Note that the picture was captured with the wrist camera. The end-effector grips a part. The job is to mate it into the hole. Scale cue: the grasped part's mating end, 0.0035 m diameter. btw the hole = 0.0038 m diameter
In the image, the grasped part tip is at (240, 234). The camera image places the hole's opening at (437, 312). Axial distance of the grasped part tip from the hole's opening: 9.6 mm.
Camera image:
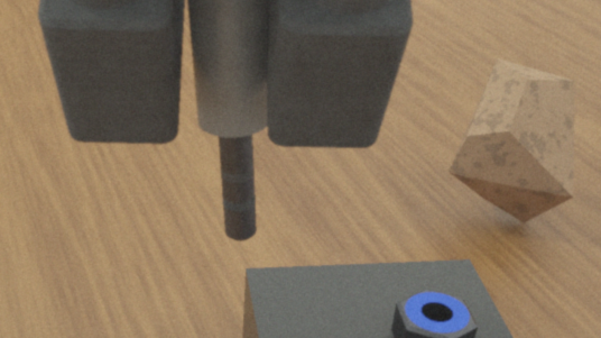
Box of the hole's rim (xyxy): [420, 302, 453, 322]
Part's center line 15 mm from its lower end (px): (234, 110)
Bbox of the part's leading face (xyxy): [229, 228, 252, 241]
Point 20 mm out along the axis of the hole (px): (472, 160)
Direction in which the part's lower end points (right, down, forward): [0.06, 0.78, 0.62]
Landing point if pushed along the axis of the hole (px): (238, 302)
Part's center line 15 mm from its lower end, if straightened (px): (245, 109)
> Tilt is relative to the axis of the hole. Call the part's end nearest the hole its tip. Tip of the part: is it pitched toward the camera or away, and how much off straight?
Away, 1.7°
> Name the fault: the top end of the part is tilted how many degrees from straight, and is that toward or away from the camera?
1.7 degrees toward the camera
